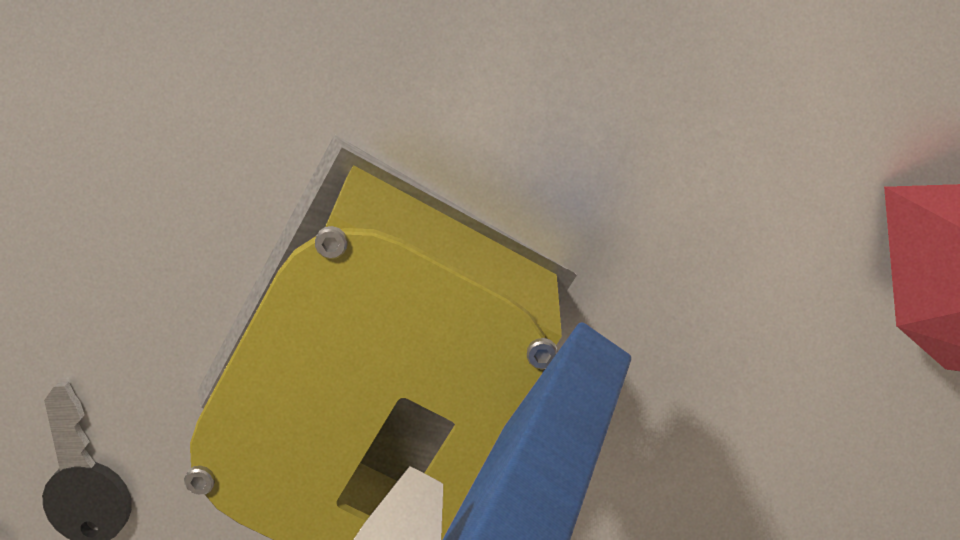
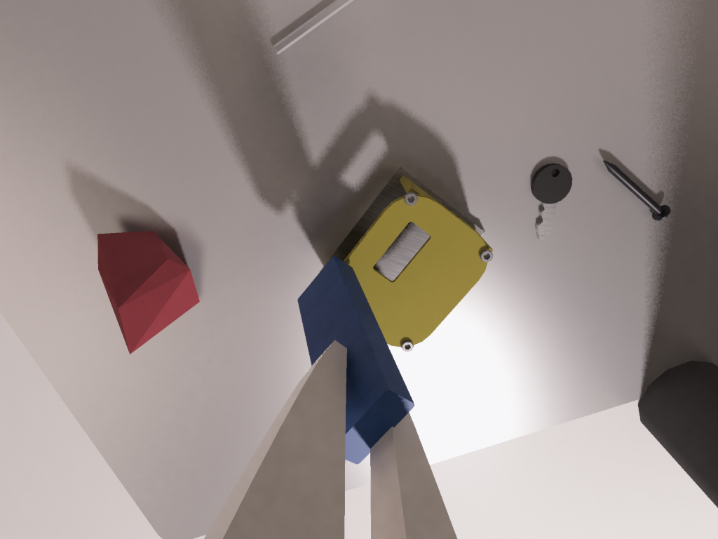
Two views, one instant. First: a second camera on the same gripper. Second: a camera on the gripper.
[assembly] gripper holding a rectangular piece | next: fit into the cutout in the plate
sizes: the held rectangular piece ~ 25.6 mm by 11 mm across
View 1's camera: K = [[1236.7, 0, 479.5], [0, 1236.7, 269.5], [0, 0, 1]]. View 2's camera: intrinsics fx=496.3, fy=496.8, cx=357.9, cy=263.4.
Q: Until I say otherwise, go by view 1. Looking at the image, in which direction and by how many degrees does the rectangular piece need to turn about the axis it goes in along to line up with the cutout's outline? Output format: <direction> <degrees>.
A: counterclockwise 2
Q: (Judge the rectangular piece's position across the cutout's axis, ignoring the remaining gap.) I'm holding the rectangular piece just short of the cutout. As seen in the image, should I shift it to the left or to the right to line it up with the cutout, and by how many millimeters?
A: To the left, 29.7 mm
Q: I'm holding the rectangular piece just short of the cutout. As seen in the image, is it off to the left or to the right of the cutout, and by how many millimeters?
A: To the right, 29.7 mm
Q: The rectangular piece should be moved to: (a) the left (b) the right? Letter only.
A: a
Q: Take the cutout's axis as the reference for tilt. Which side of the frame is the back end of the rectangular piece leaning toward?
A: Left
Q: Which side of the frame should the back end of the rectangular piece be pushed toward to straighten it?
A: Right
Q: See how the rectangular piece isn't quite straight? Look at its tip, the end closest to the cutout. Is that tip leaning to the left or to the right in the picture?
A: Right
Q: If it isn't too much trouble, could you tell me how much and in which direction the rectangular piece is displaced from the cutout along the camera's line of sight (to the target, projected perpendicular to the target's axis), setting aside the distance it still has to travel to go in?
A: 18.2 mm toward the camera
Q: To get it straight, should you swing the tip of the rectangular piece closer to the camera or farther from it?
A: closer
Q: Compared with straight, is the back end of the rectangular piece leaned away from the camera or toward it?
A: Toward the camera
